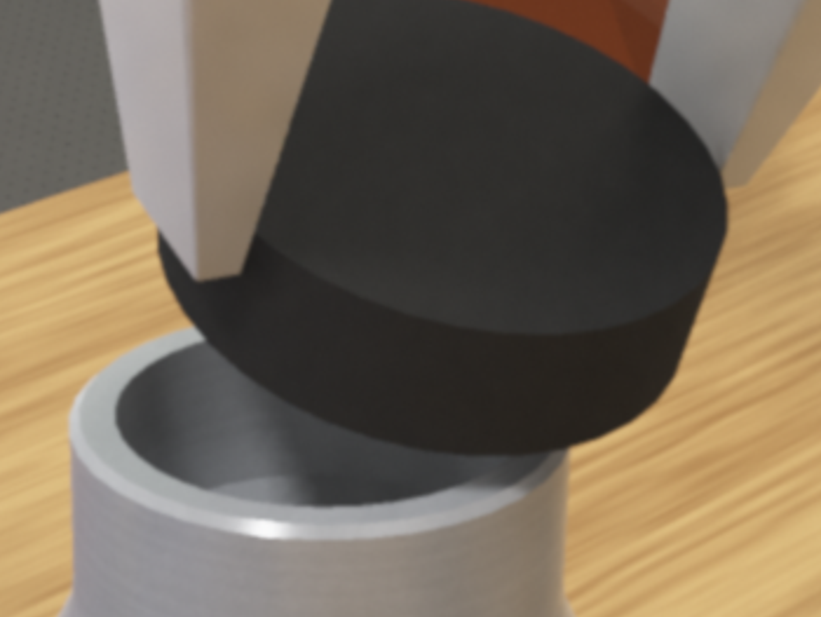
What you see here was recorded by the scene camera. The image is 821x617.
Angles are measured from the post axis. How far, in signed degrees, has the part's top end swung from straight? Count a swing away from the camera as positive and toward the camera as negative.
-14°
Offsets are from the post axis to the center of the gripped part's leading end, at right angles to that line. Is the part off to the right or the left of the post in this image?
The right
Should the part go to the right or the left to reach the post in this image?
The left
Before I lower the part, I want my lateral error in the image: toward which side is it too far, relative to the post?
The right.
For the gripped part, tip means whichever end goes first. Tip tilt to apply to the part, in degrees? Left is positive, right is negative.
-11°
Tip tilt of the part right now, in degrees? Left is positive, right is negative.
+11°
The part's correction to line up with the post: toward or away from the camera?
Toward
